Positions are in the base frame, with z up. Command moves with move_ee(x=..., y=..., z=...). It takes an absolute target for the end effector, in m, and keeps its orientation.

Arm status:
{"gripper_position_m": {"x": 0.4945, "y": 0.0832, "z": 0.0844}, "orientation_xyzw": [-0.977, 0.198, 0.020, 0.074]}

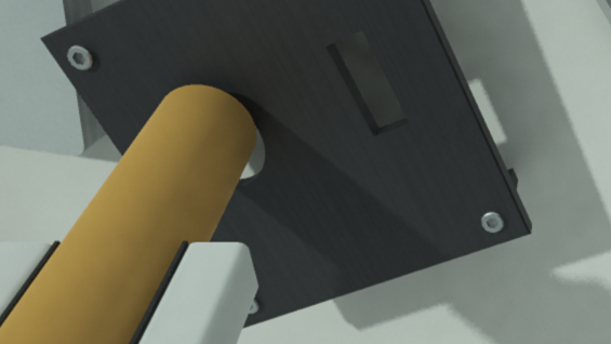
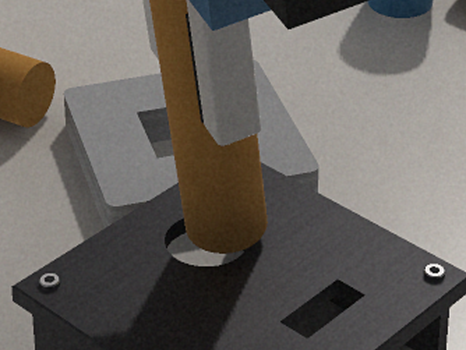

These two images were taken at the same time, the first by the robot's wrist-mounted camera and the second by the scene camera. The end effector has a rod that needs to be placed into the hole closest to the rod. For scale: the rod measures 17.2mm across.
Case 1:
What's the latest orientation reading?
[-0.977, 0.198, 0.020, 0.074]
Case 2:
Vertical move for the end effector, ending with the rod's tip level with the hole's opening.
move_ee(x=0.4945, y=0.0832, z=0.0816)
